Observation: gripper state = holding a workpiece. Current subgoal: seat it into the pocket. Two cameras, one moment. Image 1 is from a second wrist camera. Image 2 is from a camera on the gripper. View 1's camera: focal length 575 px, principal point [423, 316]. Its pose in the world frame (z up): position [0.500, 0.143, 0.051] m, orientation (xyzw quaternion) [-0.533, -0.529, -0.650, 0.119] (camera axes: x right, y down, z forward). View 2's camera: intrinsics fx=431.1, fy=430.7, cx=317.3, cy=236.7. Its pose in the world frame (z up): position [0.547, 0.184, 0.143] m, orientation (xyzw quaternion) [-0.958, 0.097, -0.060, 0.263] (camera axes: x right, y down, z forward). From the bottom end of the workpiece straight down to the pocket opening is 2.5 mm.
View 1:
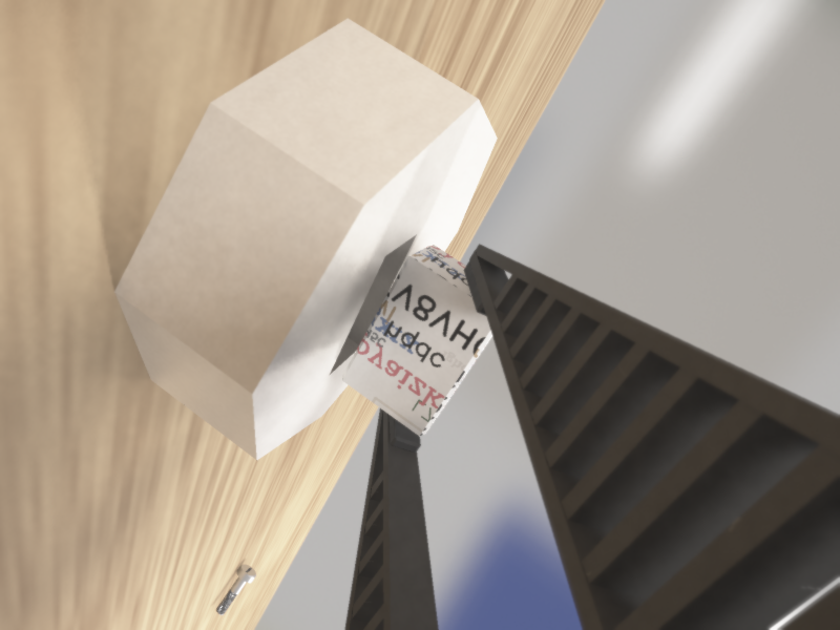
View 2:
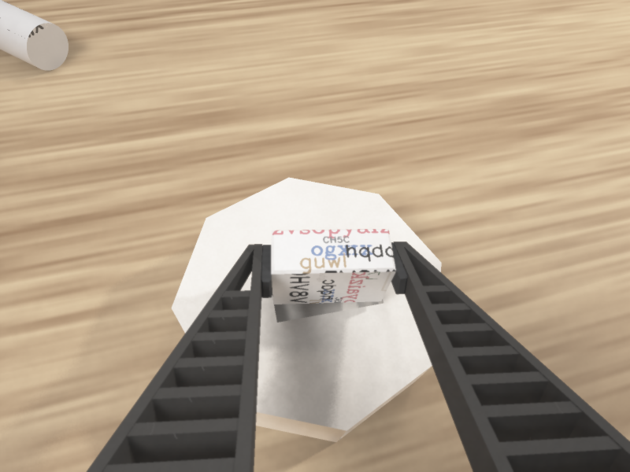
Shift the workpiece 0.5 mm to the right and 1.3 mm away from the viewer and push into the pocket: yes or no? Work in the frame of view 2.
No. That move goes the wrong way. Roll the workpiece 9° anticlockwise, as seen from its rear end. Shift the workpiece 0.5 mm to the right and 1.3 mm toward the viewer. Then push it straight in.
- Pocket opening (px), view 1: [371, 306]
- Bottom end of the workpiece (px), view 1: [384, 311]
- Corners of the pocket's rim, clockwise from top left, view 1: [385, 256], [417, 233], [361, 346], [328, 375]
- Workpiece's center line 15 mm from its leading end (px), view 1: [446, 353]
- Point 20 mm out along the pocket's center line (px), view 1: [453, 363]
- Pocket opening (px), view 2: [326, 291]
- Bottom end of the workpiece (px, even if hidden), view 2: [326, 283]
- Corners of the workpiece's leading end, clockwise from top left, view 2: [275, 267], [373, 265], [378, 300], [275, 303]
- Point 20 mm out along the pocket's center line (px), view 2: [332, 259]
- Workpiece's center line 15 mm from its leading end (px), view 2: [330, 259]
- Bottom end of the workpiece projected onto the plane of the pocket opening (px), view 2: [325, 287]
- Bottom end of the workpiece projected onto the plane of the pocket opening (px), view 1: [374, 304]
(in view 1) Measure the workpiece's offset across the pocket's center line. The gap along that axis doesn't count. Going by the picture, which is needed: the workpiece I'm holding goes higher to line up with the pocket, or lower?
lower
